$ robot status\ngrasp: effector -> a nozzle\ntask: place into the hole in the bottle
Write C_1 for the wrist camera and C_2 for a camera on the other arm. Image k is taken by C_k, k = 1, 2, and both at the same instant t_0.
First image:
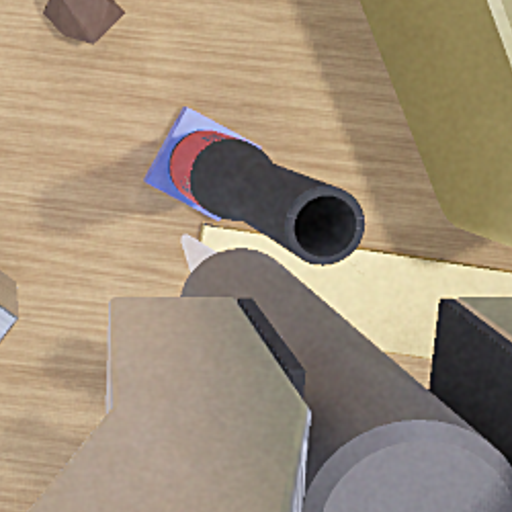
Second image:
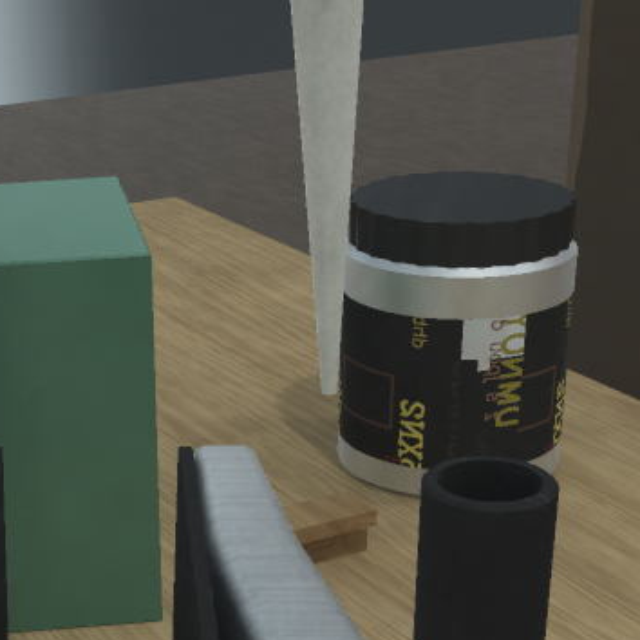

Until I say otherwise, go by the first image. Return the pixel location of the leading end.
x=185, y=239

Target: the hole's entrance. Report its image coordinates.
x=325, y=226

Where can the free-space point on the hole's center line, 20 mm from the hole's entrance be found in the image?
x=363, y=245

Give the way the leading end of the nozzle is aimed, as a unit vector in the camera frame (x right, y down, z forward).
[0.04, -0.20, 0.98]

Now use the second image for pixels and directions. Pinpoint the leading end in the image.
x=329, y=392

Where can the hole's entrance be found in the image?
x=489, y=480

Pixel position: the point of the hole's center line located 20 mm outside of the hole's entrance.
x=503, y=288

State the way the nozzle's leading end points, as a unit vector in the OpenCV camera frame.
[0.07, 0.91, 0.40]

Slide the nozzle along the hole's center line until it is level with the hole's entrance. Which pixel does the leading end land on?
x=328, y=415

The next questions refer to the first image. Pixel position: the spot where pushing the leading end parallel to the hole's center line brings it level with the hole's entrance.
x=183, y=236

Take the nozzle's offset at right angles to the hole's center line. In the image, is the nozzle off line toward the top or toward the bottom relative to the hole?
Toward the bottom

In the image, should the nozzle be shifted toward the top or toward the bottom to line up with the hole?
Toward the top

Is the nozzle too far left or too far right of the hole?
left

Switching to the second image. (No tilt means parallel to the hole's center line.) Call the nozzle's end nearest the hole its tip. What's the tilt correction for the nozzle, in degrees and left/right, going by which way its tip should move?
2° left

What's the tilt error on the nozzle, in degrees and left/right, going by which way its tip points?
2° right
